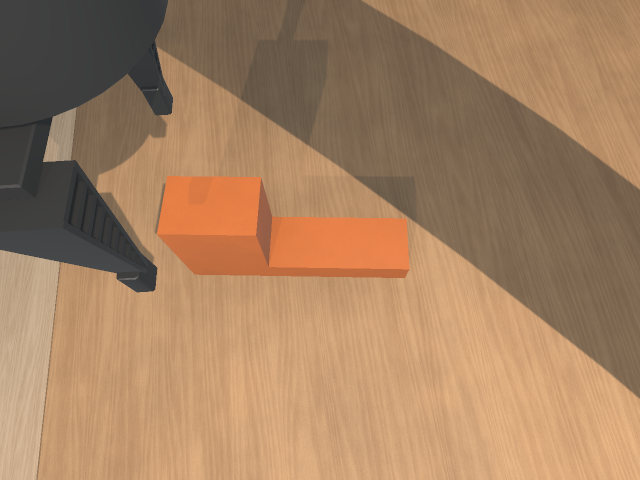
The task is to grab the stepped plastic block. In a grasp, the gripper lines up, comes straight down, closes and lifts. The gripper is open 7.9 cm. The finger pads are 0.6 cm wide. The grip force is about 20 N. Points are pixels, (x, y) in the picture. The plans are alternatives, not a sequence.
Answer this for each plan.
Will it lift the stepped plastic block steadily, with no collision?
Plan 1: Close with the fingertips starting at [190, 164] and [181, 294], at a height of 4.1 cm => Yes.
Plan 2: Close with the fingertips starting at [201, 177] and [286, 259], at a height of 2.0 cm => No.
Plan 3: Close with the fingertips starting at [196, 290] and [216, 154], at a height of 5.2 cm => Yes.
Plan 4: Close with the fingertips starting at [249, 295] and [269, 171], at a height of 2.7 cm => Yes.
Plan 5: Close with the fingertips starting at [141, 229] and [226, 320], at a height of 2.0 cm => No.
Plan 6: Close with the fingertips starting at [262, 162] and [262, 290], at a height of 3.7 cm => Yes.
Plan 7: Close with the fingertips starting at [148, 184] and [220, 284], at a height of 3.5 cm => No.
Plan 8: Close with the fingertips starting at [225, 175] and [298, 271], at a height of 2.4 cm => No.
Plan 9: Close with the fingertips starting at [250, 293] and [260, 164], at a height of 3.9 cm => Yes.
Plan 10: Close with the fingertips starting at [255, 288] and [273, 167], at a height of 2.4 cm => Yes.
